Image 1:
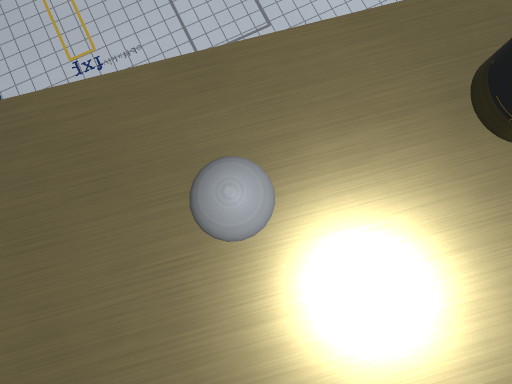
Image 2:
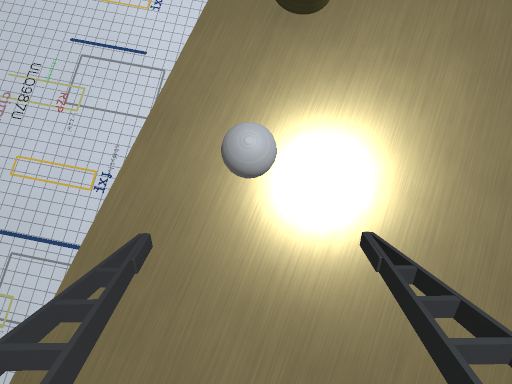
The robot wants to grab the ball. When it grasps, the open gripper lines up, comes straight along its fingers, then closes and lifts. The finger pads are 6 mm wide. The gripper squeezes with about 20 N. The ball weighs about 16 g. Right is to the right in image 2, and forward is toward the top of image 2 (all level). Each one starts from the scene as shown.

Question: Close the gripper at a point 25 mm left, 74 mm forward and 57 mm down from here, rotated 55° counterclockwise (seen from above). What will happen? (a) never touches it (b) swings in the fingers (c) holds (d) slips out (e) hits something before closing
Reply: a

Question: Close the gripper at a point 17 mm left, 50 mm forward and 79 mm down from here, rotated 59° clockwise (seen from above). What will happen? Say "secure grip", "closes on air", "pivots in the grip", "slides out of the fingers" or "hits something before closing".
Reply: slides out of the fingers

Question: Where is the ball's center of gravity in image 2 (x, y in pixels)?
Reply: (249, 150)

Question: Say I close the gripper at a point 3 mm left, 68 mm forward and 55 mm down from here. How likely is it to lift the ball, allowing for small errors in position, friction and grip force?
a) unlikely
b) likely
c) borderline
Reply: a

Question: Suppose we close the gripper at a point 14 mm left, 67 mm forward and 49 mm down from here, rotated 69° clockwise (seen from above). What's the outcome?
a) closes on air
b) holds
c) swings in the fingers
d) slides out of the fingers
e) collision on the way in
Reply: a

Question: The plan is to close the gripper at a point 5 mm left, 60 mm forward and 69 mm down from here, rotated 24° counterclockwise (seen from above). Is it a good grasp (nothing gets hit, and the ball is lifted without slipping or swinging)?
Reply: Yes

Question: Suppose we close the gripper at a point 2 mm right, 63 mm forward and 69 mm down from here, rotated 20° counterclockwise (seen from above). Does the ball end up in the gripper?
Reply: Yes

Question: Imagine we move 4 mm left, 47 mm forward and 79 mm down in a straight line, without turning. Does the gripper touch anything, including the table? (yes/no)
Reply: no

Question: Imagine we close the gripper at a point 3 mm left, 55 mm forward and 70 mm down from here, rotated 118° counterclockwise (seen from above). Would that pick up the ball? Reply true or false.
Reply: true

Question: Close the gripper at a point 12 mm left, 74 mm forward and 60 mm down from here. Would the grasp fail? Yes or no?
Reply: Yes

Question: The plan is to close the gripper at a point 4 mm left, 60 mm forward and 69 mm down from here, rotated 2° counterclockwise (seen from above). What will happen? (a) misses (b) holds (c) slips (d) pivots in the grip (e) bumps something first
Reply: b
